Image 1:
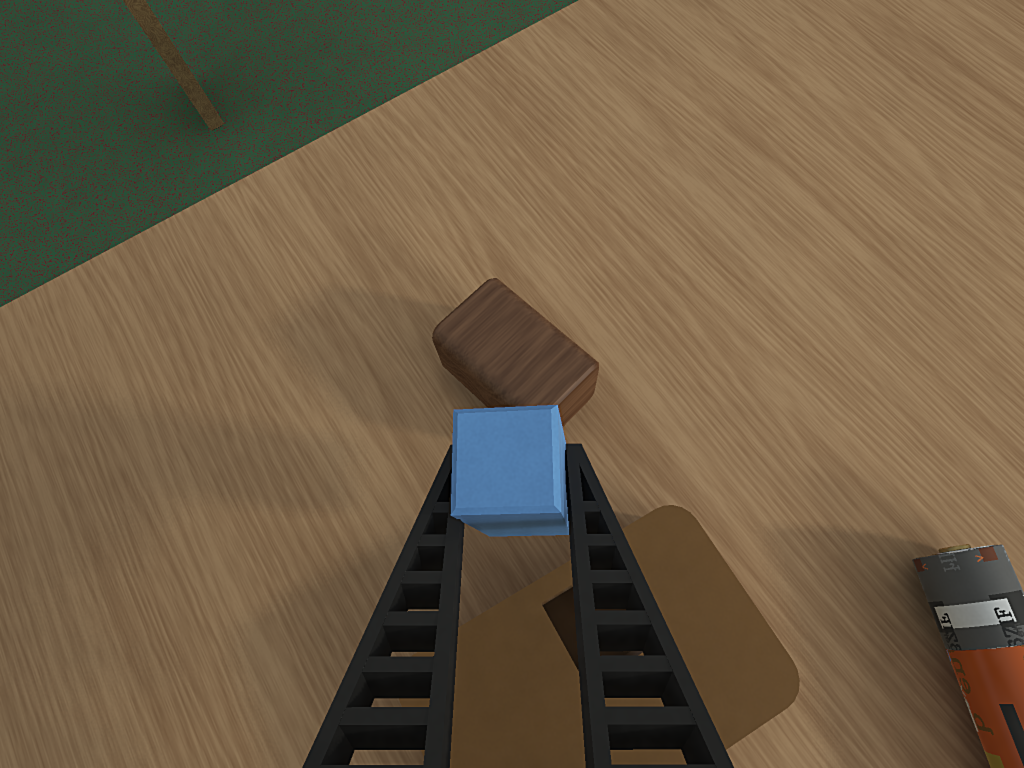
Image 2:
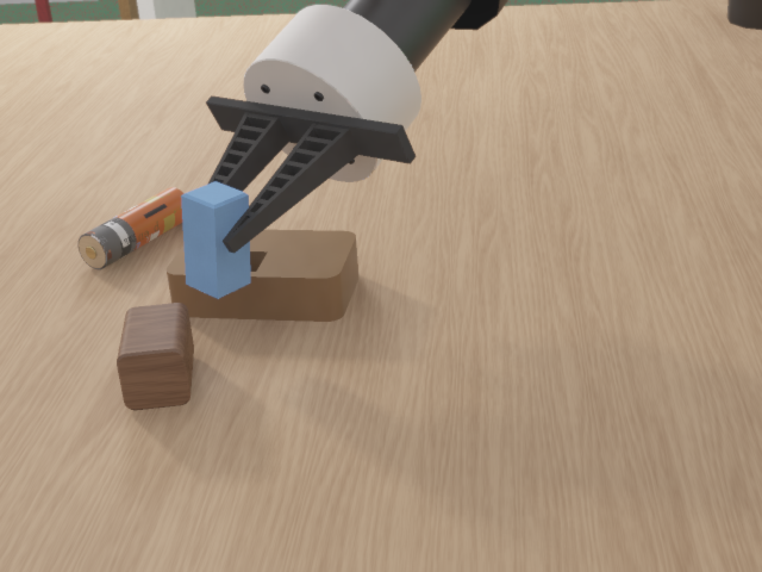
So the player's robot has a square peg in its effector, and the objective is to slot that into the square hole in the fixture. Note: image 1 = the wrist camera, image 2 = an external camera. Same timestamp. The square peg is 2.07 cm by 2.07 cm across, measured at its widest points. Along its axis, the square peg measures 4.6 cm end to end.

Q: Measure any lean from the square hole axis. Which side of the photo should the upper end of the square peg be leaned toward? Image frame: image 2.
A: The left.
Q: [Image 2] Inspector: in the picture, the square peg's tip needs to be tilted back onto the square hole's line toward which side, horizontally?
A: Right
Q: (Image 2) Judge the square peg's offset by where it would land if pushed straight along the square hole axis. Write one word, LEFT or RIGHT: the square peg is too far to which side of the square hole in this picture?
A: LEFT
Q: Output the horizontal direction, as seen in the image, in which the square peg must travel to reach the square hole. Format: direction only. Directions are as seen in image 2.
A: right
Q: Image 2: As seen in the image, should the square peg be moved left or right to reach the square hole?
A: Right
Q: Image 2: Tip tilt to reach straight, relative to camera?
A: 2° toward the camera.
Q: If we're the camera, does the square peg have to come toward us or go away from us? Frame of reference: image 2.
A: away from us
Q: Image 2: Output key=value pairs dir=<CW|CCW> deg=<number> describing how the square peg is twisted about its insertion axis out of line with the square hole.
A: dir=CW deg=29
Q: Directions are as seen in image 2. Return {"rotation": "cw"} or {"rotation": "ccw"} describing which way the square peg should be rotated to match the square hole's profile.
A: {"rotation": "ccw"}
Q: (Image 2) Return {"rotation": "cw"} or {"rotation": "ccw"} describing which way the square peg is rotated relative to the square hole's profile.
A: {"rotation": "cw"}
